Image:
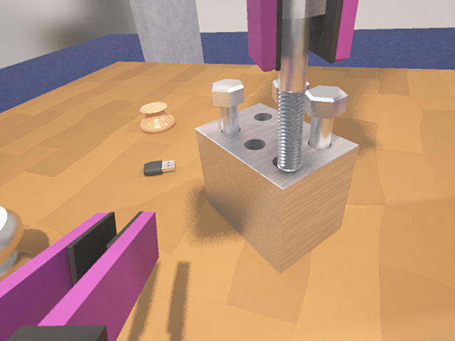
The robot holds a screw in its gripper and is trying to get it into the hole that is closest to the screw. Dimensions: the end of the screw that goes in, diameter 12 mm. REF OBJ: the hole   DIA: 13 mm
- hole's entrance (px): [284, 161]
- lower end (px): [288, 165]
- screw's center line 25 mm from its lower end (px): [290, 120]
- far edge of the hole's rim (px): [284, 155]
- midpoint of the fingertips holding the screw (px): [295, 59]
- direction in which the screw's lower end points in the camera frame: [0.09, 0.82, 0.56]
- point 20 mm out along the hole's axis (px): [285, 128]
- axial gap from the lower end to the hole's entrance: 1.5 mm
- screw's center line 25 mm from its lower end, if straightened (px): [291, 121]
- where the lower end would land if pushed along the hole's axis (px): [288, 167]
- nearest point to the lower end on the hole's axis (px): [284, 159]
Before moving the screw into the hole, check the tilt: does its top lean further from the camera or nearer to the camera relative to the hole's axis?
further
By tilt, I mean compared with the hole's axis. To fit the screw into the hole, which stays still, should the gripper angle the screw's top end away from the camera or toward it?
Angle the top end 2 degrees toward the camera.
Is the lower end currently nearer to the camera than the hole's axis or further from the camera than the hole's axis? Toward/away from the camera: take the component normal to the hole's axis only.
nearer
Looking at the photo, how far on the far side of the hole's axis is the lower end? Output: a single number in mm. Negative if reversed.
-5.2
